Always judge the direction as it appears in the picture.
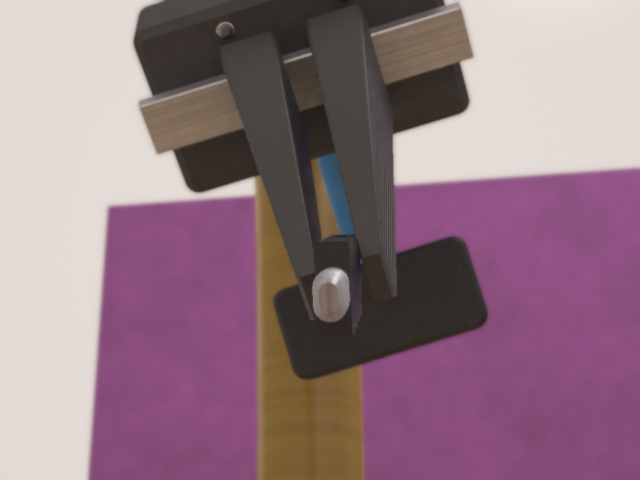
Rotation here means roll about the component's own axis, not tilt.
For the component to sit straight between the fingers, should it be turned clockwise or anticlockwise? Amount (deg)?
anticlockwise, 15.0°
